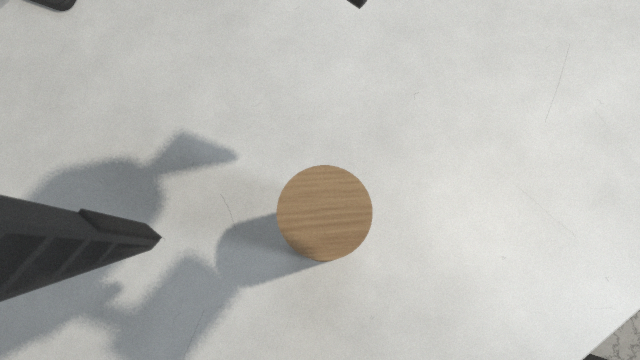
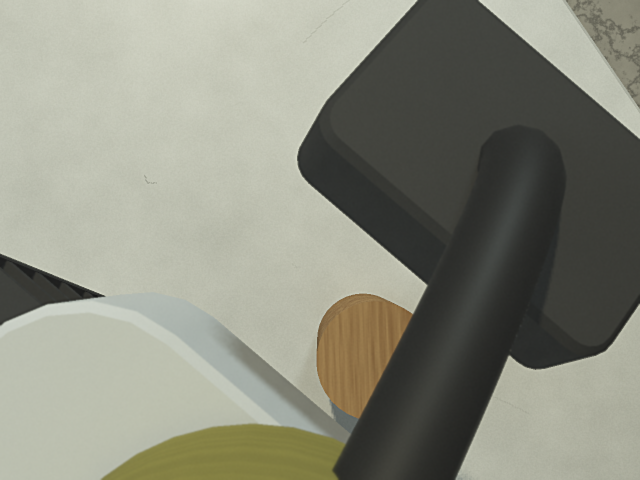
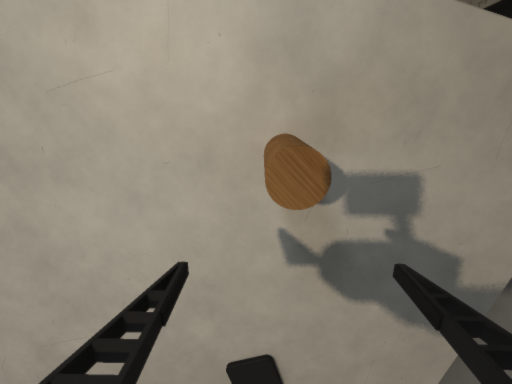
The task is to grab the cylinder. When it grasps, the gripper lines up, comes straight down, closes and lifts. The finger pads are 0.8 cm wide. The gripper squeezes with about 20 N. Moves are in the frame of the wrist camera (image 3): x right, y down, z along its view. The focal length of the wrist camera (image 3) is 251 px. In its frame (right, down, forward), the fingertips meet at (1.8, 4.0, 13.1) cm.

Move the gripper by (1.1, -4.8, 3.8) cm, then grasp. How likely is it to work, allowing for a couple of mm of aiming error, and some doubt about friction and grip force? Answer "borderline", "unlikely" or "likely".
likely

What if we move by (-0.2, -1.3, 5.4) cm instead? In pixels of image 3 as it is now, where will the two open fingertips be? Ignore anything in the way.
(205, 228) and (349, 229)

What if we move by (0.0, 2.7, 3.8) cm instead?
(203, 290) and (361, 291)

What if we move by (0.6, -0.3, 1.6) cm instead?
(205, 254) and (387, 256)

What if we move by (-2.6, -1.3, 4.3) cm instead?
(168, 230) and (322, 231)

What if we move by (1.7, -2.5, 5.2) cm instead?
(231, 212) and (378, 213)

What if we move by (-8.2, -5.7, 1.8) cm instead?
(60, 163) and (238, 163)

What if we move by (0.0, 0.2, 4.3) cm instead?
(204, 251) and (359, 253)

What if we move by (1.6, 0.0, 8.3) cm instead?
(232, 238) and (358, 239)
